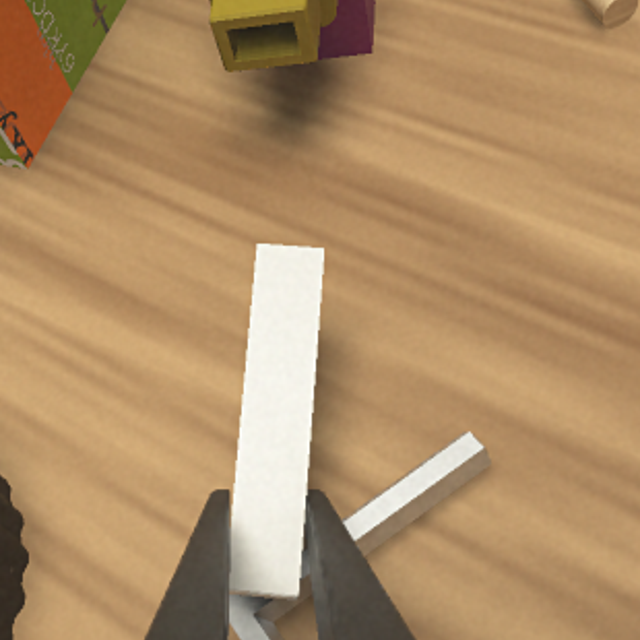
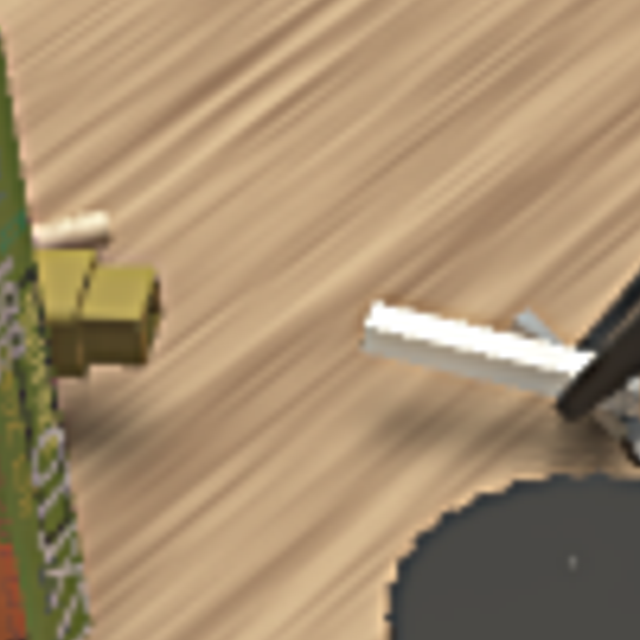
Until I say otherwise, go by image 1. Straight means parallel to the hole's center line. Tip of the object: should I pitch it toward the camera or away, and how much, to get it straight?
Away, 12°
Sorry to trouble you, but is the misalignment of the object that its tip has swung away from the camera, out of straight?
No
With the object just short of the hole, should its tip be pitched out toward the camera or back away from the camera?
Back away from the camera
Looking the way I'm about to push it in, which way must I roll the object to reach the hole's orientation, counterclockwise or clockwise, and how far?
Counterclockwise, 14°.
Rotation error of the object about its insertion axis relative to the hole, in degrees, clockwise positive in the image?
+14
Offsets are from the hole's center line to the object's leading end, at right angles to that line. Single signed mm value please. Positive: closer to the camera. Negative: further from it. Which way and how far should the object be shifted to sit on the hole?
2.7
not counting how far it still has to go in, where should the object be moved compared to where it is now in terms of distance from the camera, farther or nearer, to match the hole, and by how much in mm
nearer, 2.7 mm
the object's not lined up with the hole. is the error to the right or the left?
to the right
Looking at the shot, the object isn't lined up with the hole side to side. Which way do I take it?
Left
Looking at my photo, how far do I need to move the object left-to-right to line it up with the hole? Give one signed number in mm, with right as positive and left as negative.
-5.8 mm
